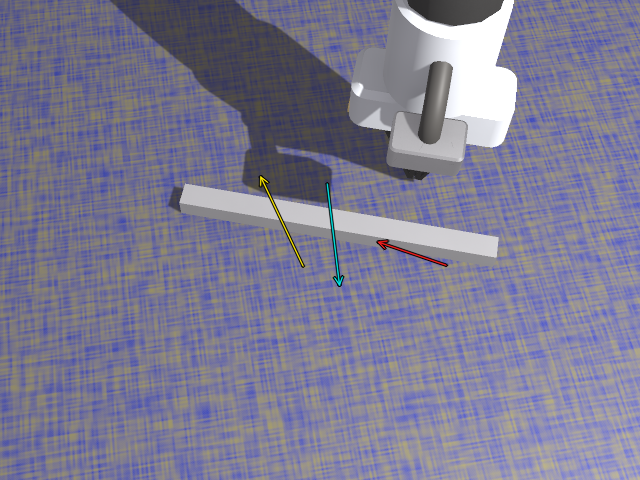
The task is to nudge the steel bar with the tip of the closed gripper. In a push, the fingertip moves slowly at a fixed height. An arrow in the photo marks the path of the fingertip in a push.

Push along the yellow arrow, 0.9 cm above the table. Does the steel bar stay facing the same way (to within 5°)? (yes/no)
no

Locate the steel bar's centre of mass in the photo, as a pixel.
(337, 224)
